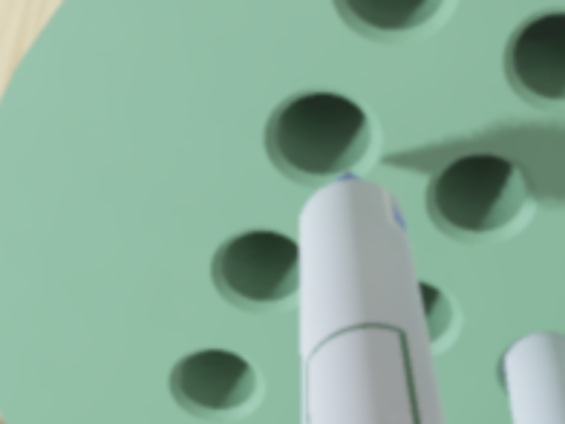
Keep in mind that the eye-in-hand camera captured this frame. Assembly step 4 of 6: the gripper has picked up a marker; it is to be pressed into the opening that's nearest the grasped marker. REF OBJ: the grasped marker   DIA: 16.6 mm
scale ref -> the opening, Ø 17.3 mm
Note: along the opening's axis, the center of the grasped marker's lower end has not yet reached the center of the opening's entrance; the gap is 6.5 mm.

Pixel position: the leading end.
(347, 174)
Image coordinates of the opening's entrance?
(322, 139)
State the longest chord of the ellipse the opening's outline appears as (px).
96
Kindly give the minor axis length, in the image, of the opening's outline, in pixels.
83
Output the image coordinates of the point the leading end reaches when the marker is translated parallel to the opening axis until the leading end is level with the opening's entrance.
(348, 158)
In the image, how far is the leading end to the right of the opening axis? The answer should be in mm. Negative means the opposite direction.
5
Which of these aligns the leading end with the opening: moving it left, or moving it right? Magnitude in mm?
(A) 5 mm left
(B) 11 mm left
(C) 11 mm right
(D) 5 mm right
A
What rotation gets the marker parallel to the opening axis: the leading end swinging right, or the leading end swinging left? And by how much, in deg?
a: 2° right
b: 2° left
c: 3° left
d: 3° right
d
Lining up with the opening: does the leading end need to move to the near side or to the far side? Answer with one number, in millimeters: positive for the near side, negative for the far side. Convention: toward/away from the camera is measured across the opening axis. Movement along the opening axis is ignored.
4
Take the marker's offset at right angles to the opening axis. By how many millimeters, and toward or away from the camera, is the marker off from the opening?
4 mm away from the camera.
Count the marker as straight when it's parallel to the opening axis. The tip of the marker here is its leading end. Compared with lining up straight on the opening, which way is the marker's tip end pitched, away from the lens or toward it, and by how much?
Away from the lens, 5°
